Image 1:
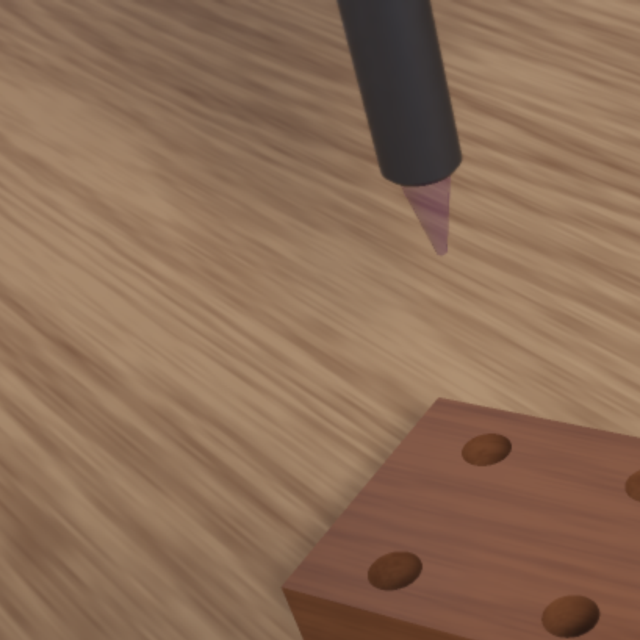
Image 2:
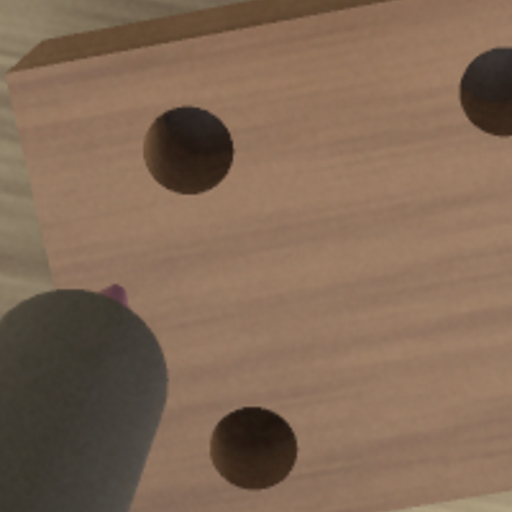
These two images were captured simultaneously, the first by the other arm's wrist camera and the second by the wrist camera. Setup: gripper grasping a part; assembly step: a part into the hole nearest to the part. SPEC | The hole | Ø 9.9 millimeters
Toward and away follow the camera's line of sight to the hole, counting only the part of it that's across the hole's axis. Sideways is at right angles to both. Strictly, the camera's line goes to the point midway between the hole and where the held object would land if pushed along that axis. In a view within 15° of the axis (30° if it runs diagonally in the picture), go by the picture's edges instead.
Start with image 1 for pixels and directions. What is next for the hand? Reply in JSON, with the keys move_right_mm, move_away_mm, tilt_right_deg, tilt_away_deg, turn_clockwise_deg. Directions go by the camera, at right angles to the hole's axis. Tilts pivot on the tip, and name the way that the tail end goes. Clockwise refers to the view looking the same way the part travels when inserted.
{"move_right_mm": -0.1, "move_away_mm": -0.2, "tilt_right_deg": 0, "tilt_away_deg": 0, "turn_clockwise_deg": 0}
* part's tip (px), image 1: [441, 252]
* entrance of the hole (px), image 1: [486, 449]
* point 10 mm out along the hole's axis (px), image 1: [477, 408]
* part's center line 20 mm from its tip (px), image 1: [416, 141]
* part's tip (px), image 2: [115, 295]
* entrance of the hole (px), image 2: [188, 150]
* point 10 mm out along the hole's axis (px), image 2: [175, 177]
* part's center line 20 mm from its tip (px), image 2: [61, 403]
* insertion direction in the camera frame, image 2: [0.03, -0.15, 0.99]
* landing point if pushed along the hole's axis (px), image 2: [187, 149]
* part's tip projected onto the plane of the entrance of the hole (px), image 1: [486, 449]
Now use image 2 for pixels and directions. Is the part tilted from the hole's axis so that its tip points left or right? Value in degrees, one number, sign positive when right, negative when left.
0
